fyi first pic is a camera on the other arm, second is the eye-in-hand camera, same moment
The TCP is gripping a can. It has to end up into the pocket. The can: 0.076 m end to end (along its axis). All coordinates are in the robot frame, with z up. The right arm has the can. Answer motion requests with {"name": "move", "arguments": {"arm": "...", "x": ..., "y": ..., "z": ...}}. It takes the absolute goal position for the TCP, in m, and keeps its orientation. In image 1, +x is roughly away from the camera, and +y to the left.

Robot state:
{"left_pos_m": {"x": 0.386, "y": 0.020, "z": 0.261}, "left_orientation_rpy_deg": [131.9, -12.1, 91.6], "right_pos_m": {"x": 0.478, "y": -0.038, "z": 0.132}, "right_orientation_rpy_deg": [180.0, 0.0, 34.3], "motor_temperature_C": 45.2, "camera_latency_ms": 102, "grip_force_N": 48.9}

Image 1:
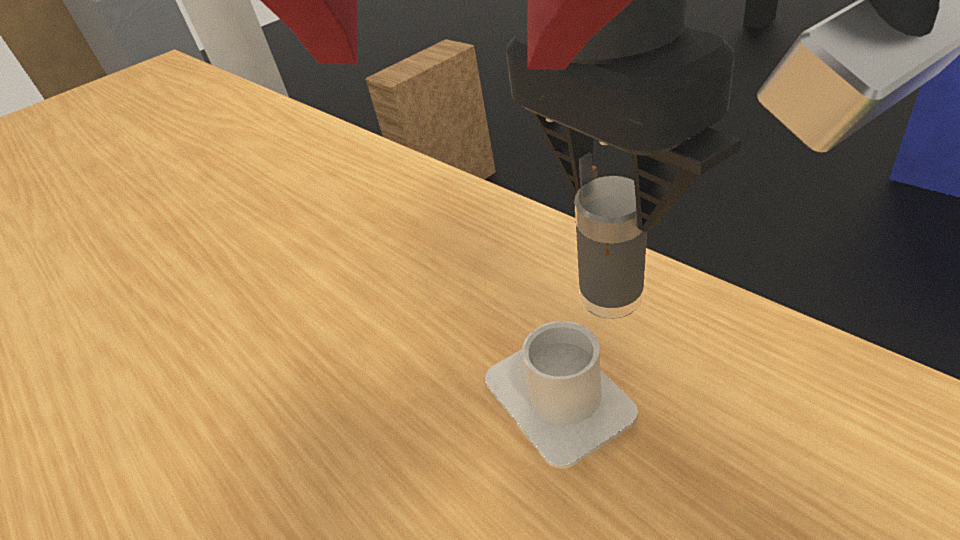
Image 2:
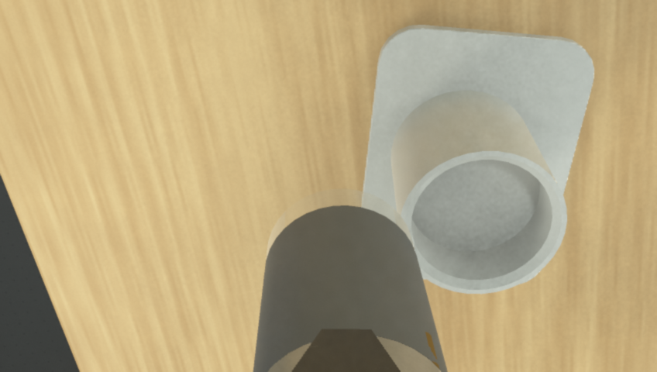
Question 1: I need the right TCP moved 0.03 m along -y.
{"name": "move", "arguments": {"arm": "right", "x": 0.478, "y": -0.068, "z": 0.132}}
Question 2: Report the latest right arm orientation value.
[180.0, 0.0, 34.3]
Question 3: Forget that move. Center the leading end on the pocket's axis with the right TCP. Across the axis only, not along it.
{"name": "move", "arguments": {"arm": "right", "x": 0.459, "y": -0.005, "z": 0.132}}
